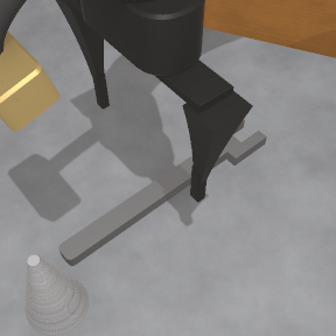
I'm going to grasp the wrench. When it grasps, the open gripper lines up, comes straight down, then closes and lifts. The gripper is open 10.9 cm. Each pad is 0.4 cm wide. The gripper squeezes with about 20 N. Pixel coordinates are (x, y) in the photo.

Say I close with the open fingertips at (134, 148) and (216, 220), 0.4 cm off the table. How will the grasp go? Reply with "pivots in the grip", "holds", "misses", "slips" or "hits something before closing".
holds
